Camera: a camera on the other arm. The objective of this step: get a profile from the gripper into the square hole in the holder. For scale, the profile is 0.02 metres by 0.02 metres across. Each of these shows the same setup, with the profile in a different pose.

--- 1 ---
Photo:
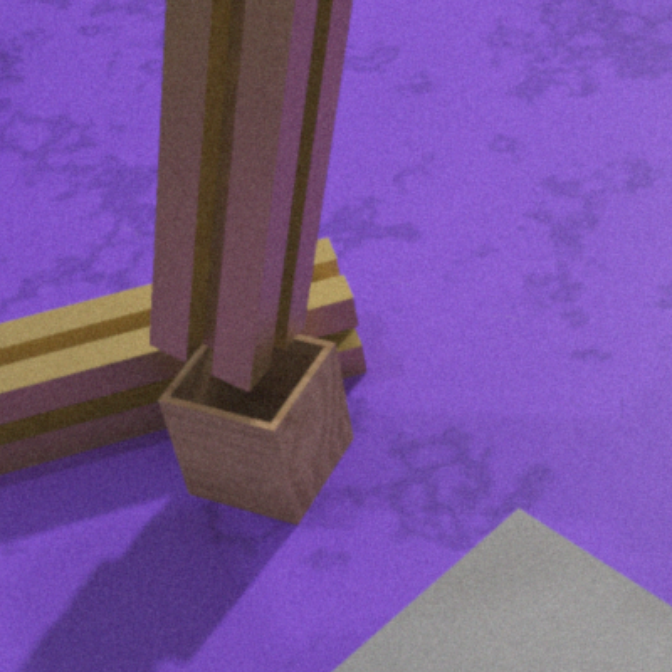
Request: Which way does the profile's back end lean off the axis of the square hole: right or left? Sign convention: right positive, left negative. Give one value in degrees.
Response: +14
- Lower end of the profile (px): [228, 335]
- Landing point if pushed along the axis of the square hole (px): [234, 357]
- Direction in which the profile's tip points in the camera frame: [-0.20, 0.66, 0.72]
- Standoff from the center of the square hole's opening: 5.4 mm

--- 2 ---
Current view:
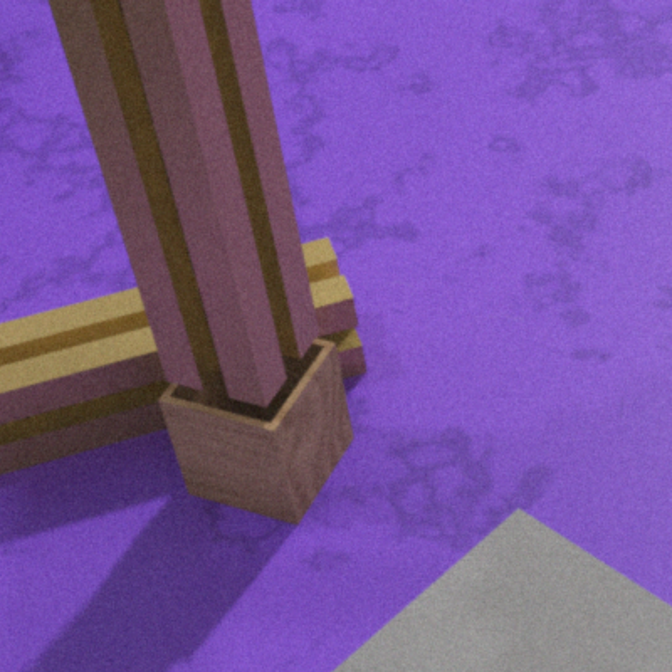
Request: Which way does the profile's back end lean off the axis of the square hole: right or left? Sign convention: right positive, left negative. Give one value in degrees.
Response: 0
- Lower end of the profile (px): [244, 356]
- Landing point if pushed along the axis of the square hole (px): [247, 371]
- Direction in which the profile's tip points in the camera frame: [0.07, 0.69, 0.73]
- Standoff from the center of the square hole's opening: 3.6 mm

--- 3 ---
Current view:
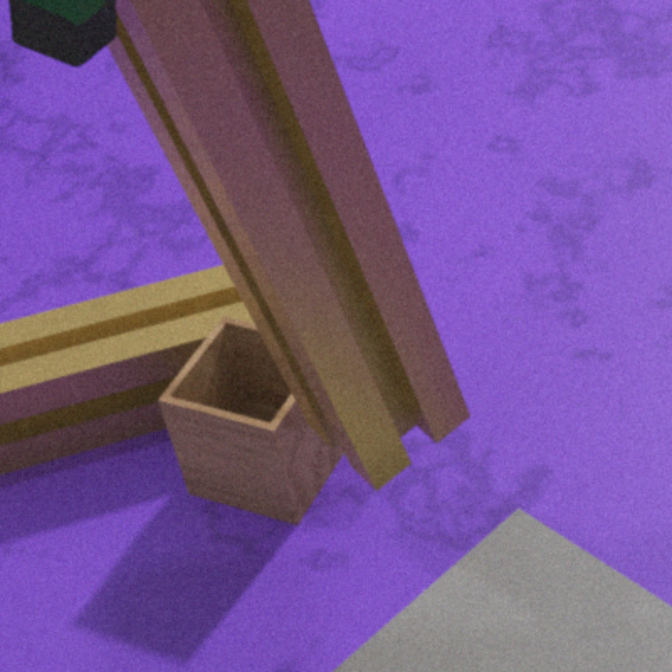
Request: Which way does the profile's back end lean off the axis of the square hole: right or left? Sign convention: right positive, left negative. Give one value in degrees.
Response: -10
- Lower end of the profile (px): [388, 421]
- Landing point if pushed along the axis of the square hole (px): [393, 447]
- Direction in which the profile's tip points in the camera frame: [0.22, 0.58, 0.78]
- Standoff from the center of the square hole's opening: 6.4 mm

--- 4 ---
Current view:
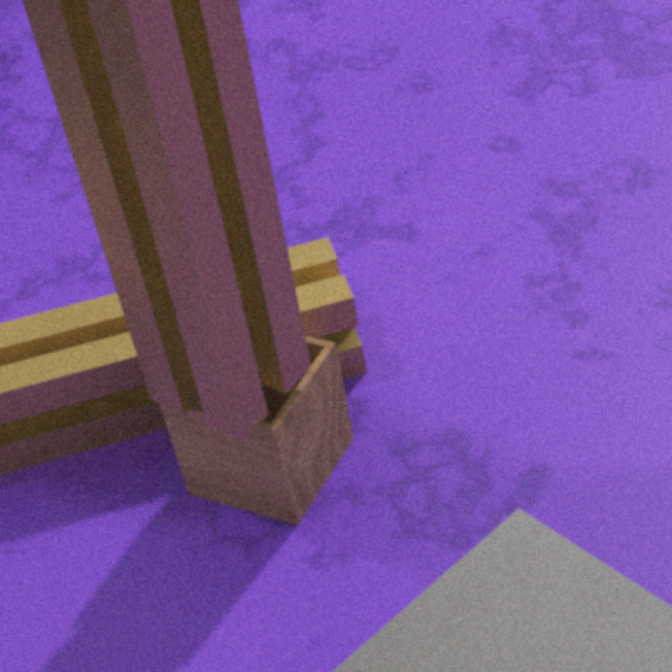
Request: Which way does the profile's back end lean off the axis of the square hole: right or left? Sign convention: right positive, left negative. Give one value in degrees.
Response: 0
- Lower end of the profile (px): [231, 382]
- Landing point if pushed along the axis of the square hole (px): [234, 394]
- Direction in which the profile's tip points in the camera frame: [0.04, 0.64, 0.77]
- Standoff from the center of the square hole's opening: 2.8 mm

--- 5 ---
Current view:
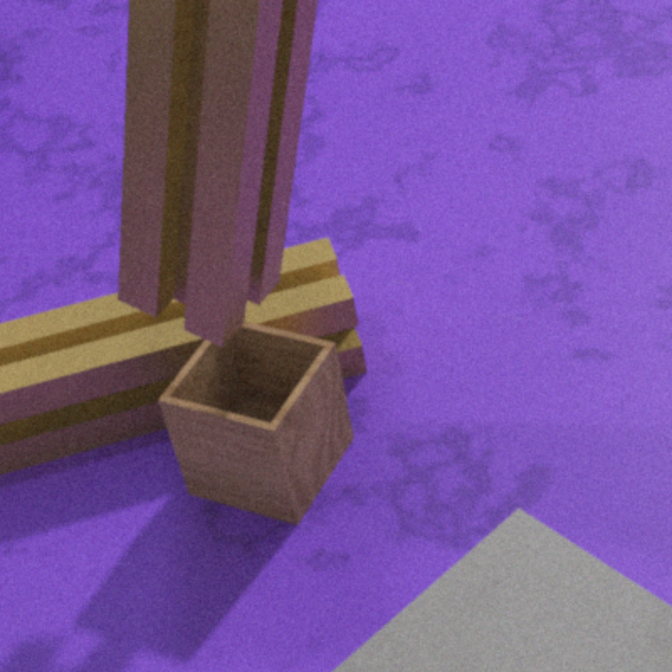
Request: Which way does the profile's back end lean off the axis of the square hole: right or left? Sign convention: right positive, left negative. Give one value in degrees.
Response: +15
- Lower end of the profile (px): [200, 290]
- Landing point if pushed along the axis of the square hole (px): [220, 365]
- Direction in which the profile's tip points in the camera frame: [-0.21, 0.67, 0.72]
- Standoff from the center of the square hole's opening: 17.8 mm

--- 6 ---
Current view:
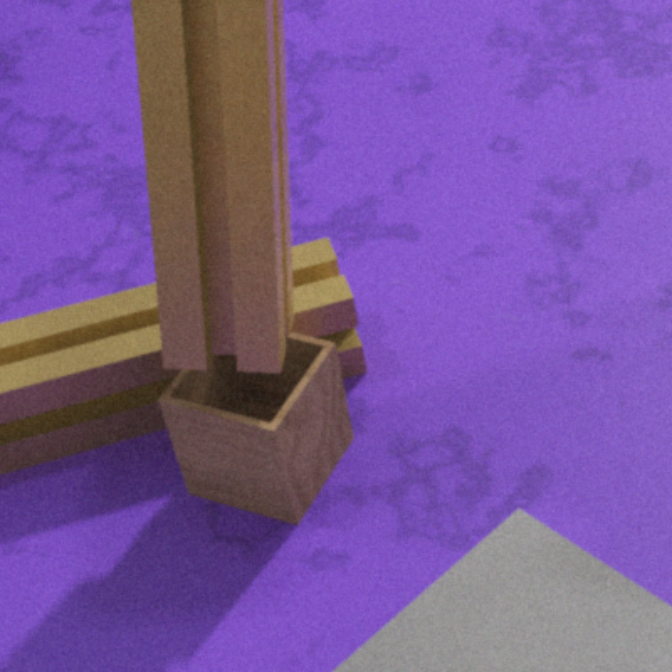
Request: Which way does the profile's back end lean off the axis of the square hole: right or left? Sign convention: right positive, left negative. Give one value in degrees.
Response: +10
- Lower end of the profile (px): [230, 342]
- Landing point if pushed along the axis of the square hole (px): [237, 369]
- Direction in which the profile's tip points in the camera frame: [-0.04, 0.83, 0.55]
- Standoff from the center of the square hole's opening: 6.6 mm

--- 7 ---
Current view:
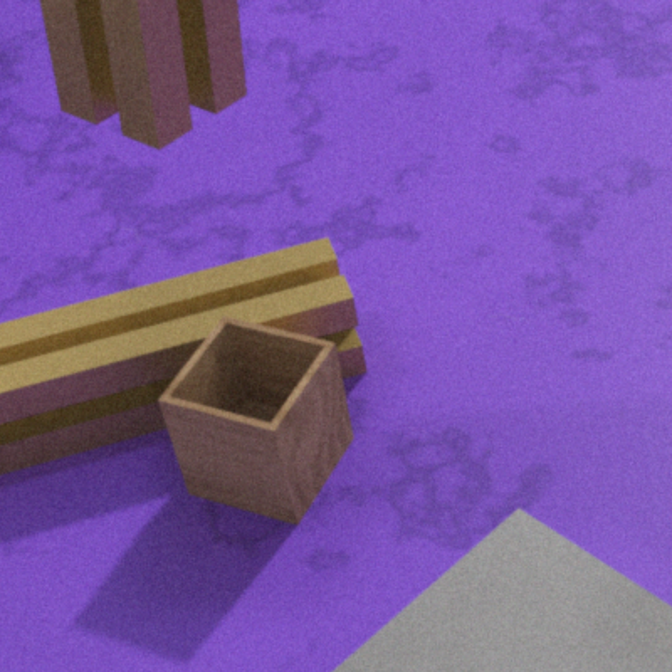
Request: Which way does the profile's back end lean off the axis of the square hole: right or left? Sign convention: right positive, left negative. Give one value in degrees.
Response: +6
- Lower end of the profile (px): [155, 102]
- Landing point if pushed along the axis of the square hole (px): [225, 364]
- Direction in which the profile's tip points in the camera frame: [-0.02, 0.74, 0.67]
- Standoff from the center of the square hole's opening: 55.5 mm

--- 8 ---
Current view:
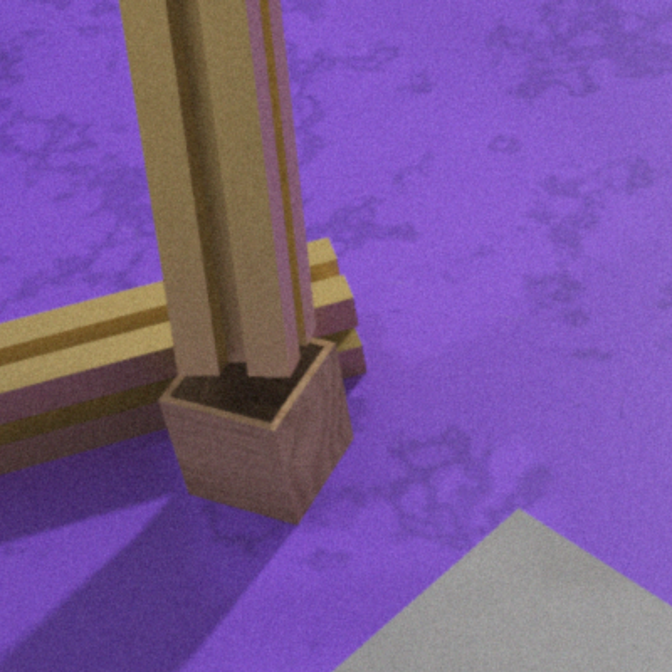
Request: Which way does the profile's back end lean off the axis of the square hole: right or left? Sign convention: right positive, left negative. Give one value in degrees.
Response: +6
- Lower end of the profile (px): [248, 351]
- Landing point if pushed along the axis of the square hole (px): [252, 364]
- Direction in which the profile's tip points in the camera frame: [0.04, 0.87, 0.49]
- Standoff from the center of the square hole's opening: 3.2 mm
